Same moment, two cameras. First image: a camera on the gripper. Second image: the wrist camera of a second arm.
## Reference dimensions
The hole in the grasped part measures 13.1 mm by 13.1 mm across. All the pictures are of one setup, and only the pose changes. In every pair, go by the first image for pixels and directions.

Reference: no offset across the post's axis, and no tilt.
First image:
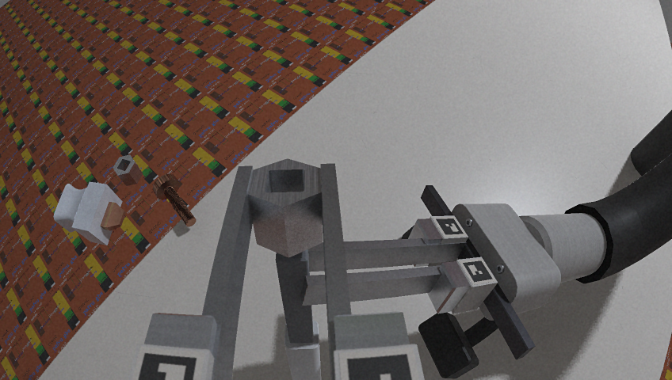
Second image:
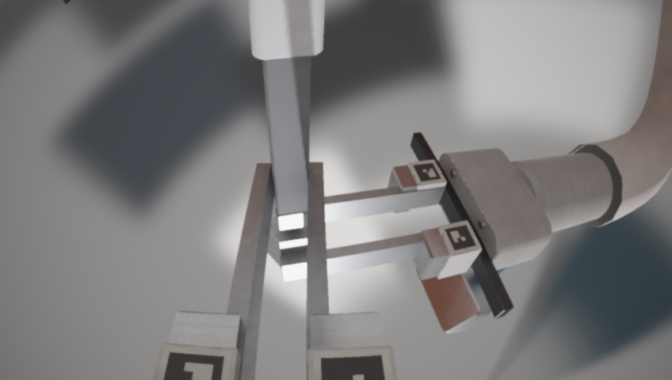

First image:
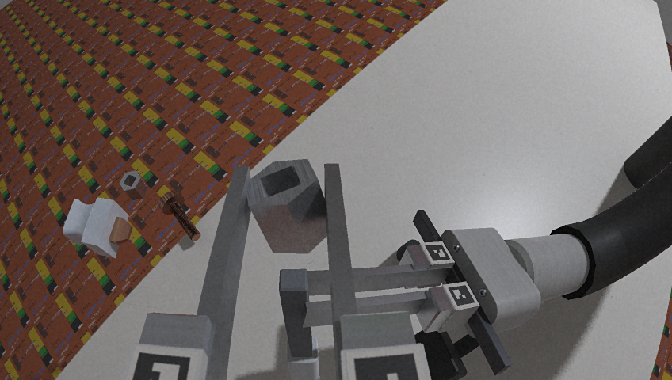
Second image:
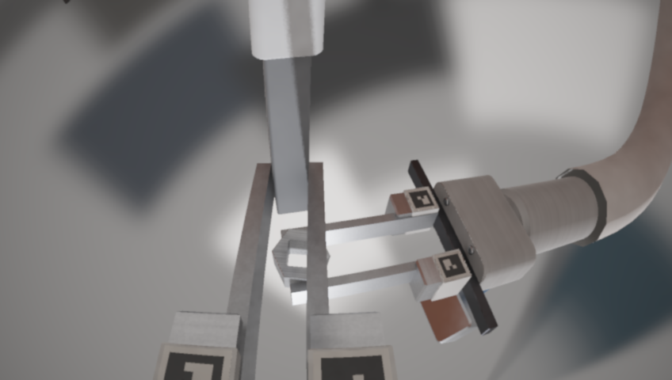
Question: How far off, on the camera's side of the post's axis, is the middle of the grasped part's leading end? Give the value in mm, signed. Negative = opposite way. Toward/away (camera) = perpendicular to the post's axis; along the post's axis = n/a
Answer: 3.1
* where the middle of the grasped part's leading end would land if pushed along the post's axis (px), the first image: (304, 282)

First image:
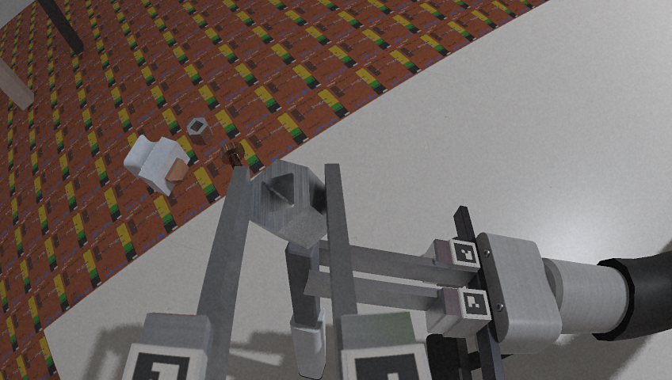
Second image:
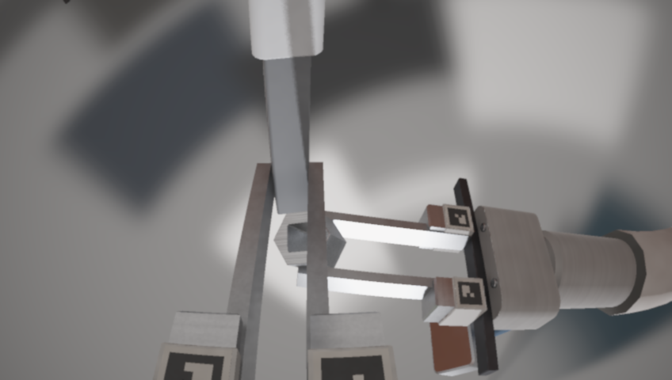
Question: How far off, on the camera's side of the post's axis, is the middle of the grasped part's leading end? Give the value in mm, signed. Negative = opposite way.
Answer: 3.9
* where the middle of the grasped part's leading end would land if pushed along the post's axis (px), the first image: (308, 249)
